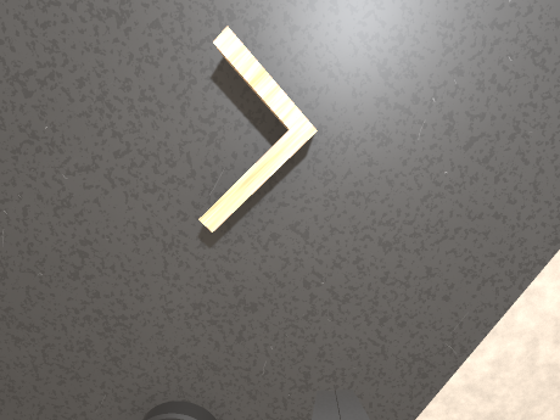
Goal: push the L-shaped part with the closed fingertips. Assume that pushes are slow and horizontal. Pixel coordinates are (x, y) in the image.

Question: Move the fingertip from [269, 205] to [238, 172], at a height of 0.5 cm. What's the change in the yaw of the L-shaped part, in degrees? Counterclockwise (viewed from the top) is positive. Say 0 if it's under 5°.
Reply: -21
